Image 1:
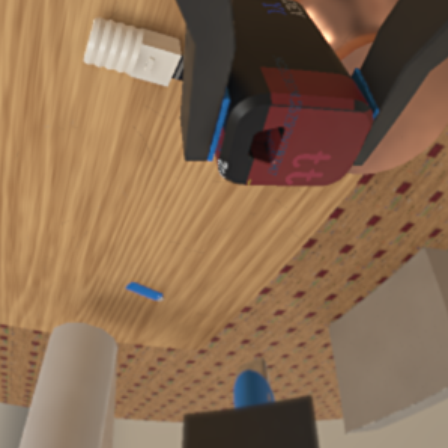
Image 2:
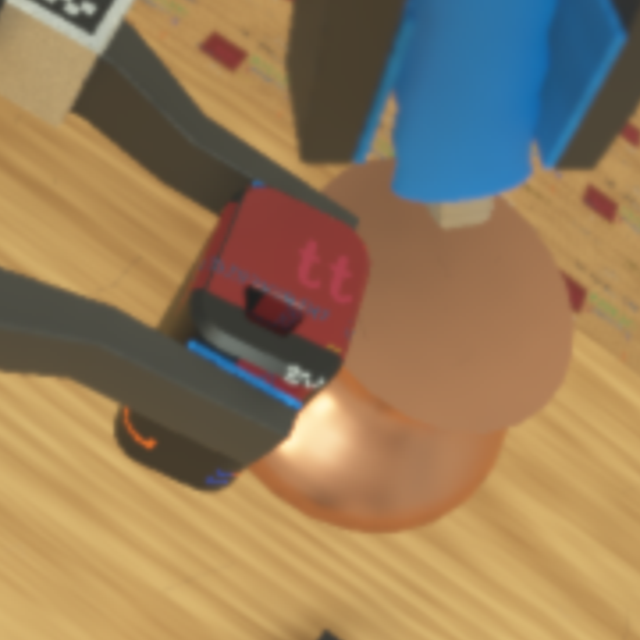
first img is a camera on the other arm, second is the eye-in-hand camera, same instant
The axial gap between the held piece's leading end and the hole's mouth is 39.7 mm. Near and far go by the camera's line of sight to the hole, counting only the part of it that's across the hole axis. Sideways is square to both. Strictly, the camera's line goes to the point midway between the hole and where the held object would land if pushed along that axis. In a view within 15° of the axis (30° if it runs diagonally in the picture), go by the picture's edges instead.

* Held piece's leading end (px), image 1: (252, 373)
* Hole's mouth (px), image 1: (266, 146)
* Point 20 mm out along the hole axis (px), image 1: (291, 233)
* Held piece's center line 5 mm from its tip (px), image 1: (254, 398)
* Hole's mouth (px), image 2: (271, 311)
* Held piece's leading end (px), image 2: (459, 211)
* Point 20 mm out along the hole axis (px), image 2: (330, 231)
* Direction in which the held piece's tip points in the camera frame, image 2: [0.25, 0.57, 0.78]
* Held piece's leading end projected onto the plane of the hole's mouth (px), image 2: (313, 379)
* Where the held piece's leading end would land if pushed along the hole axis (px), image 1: (221, 176)

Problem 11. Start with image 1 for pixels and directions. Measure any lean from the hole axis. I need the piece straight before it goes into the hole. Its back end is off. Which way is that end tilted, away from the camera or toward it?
Toward the camera.

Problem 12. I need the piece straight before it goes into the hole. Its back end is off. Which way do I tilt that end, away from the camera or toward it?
Away from the camera.

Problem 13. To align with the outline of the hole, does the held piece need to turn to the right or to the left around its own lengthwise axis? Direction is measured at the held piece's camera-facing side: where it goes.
Right

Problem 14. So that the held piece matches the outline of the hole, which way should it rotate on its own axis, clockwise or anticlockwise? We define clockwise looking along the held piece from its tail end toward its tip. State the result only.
Clockwise

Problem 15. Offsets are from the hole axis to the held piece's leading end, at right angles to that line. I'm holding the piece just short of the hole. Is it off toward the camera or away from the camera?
It's off away from the camera.

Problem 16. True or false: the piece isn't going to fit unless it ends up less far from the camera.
True

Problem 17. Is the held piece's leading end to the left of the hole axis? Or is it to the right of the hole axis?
Left

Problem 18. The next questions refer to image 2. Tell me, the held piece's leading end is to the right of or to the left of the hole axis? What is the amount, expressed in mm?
Right, 10 mm

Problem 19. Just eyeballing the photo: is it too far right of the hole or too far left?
It's too far right.
